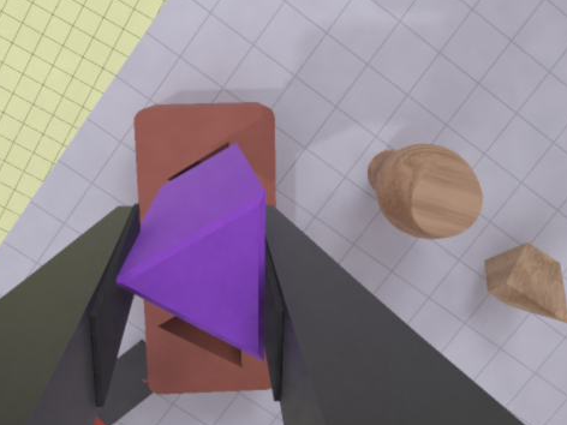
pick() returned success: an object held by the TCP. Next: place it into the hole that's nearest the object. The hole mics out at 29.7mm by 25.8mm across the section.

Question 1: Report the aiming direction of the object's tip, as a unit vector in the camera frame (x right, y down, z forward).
[-0.05, -0.13, 0.99]
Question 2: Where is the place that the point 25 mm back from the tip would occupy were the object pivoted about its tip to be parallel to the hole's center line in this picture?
(210, 202)
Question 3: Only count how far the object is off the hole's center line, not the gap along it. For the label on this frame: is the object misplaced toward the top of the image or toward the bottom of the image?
Top
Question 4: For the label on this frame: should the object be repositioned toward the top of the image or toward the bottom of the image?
Bottom
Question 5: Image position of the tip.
(211, 185)
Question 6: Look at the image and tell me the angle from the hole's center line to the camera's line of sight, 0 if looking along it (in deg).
10
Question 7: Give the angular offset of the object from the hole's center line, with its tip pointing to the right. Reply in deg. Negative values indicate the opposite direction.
-1
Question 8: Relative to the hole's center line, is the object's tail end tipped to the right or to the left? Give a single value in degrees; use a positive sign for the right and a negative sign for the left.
1
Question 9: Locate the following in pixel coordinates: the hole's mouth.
(208, 178)
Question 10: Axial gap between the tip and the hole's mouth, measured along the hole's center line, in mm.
Hard to tell when looking along the axis: roughly 29 to 51 mm. A side view would help.
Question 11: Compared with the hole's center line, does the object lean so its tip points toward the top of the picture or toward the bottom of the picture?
down
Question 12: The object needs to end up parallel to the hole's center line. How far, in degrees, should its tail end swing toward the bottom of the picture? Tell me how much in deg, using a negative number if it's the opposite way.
2
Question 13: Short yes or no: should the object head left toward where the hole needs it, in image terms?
Yes
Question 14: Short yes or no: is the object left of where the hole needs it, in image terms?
No
